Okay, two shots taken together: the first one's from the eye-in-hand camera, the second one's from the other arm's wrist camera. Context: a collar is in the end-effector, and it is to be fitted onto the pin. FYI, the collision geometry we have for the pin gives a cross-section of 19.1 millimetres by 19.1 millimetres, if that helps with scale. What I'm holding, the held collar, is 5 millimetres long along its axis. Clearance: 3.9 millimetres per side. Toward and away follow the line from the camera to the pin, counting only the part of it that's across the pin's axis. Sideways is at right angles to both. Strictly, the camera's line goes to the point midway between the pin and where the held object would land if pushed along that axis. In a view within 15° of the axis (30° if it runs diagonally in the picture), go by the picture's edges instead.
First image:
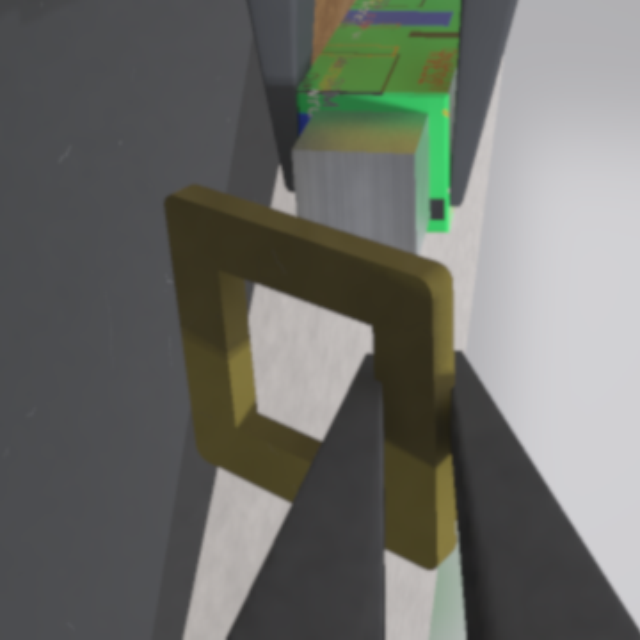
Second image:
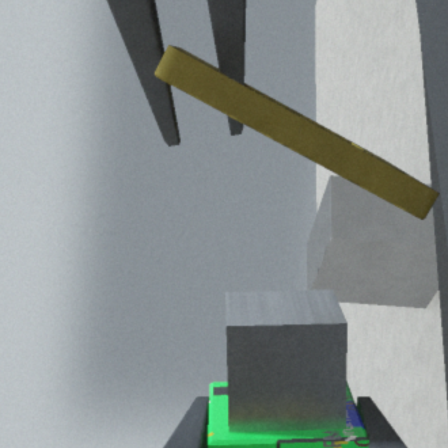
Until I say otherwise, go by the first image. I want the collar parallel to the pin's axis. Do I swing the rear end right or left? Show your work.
Leading end at [320, 365]
10 mm back along its center line: [272, 400]
If it were straight, that would be at [306, 405]
The difference has a component of 33.1 px left
At about 7.49 px/mm, that's 33.1 / 7.49 = 4.4 mm
Its rear end leans asin(4.4 / 10) = 26° that way, so its leading end points right
So: Right

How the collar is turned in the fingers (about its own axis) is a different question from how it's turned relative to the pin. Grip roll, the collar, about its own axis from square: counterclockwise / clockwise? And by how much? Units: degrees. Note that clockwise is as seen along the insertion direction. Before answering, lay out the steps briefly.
Across its leading end, its midline runs from [310, 218] to [330, 494]
Square in the fingers, that would run from [311, 219] to [328, 494]
So it's rolled about 1° counterclockwise
So: 1° counterclockwise

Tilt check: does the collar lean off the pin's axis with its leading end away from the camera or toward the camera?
Toward

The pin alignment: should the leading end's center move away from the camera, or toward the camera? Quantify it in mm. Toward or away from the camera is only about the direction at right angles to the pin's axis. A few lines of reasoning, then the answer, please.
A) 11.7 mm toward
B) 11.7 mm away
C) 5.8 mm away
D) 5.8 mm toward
The first image: leading end at [320, 365], pin at [355, 208]
The second image: leading end at [282, 137], pin at [283, 306]
Let g be the gap along the axis, d the offset away from the first image's camera, and s the offset to the right in the first image
s ≈ 3.5 mm
In the first image it looks 22.3 mm out along the axis: 0.45 g + 0.89 d - 0.02 s = 22.3
In the second image it looks 29.1 mm out along the axis: 0.96 g + 0.28 d + 0.09 s = 29.1
Solving: g = 26.6 mm, d = 11.7 mm
So: A
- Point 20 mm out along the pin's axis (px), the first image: [331, 267]
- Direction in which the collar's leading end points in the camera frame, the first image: [0.58, -0.37, 0.72]
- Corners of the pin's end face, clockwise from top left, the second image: [225, 292], [332, 289], [347, 323], [226, 326]
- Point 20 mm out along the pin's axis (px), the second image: [282, 188]
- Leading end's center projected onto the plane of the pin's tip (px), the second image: [283, 286]
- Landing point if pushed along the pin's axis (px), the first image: [353, 276]
